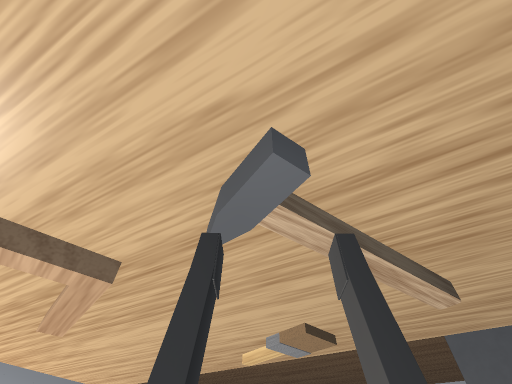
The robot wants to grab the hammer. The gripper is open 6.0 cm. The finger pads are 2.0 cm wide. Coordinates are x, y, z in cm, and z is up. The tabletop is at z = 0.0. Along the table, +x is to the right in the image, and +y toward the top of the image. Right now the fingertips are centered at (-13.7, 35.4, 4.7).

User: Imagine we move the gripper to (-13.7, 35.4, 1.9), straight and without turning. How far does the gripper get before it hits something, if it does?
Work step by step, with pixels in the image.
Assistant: Path of the gripper's tip: (276, 244) to (274, 207)
Height above the table: 4.7 cm to 1.9 cm
After 2.2 cm, a finger hits the hammer at (226, 225).
Answer: About 2.2 cm

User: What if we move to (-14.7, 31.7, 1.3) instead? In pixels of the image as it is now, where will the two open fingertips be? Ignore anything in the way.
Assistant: (218, 236) and (299, 237)
